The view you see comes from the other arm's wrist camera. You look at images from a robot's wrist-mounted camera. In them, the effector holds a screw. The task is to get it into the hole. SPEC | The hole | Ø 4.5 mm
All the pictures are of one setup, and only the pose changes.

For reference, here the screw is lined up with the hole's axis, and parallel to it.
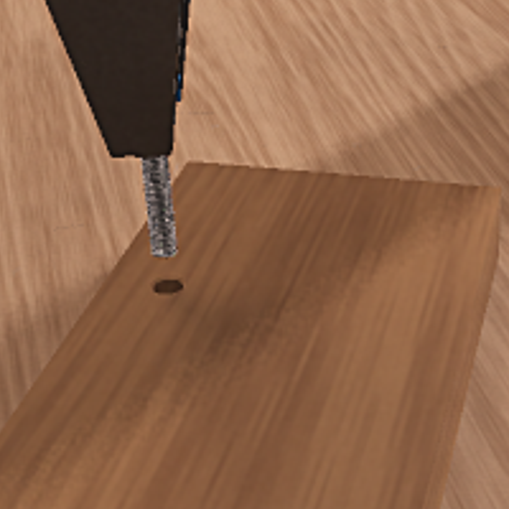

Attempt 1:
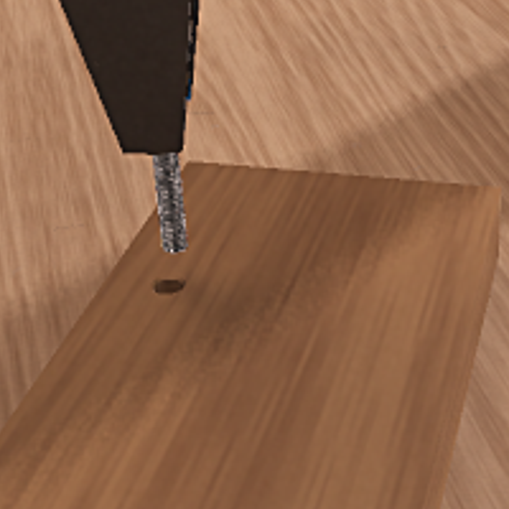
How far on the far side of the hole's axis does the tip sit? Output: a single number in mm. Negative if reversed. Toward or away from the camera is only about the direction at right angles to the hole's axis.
3.1
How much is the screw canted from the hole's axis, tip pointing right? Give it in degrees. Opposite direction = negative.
0
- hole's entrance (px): (167, 284)

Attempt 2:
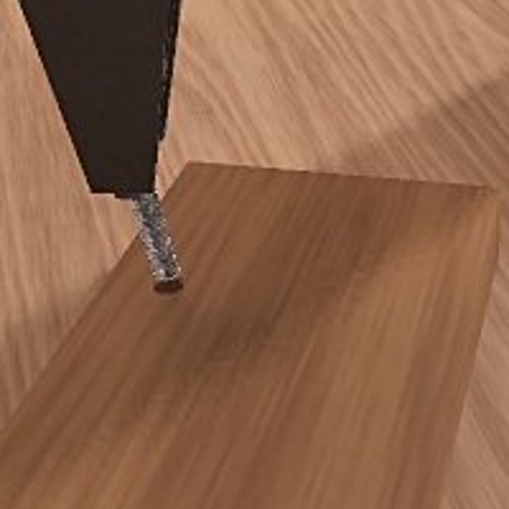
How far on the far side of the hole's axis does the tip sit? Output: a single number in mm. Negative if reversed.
-1.1
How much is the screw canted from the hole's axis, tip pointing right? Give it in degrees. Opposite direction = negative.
8
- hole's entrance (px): (167, 284)

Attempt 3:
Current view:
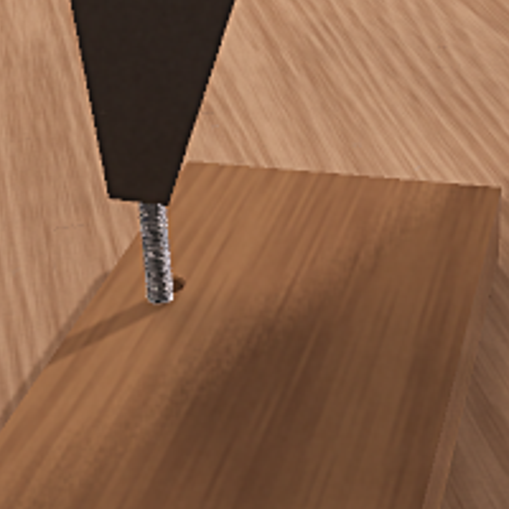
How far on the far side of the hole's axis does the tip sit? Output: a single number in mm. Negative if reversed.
-4.4
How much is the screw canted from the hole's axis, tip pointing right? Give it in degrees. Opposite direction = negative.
-1
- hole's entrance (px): (167, 284)

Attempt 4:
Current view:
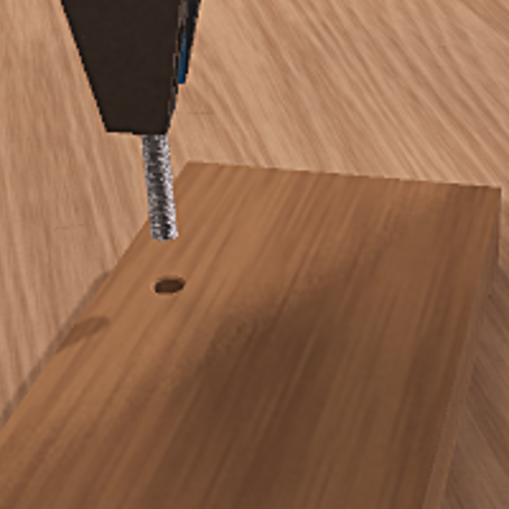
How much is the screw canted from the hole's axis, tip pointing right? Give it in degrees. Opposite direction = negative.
0
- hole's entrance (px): (167, 284)

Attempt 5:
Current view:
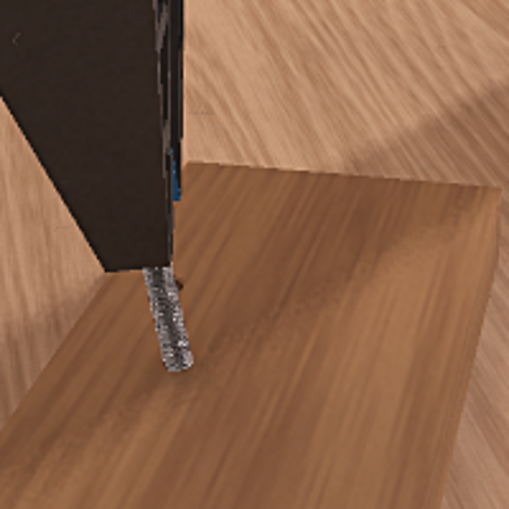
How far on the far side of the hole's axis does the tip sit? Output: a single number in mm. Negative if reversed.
-21.9
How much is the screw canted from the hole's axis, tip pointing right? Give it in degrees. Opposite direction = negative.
6
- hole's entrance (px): (167, 284)

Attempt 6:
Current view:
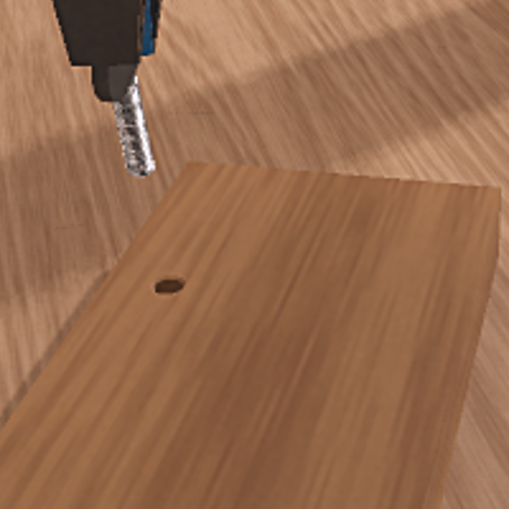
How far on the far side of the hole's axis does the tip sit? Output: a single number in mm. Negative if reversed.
-0.3
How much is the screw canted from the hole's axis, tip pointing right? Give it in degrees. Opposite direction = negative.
3
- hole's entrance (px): (167, 284)

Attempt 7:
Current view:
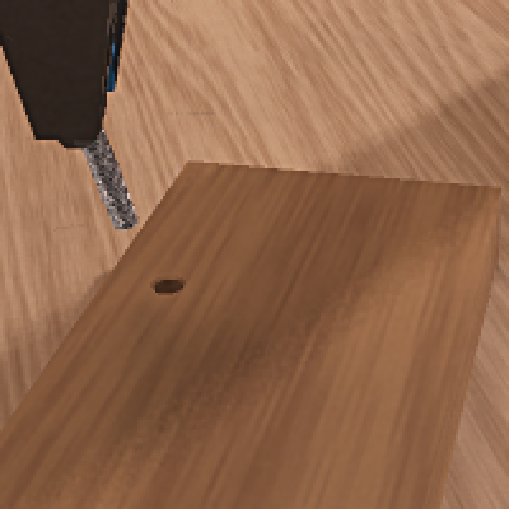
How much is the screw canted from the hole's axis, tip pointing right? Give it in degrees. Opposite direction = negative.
11
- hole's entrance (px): (167, 284)
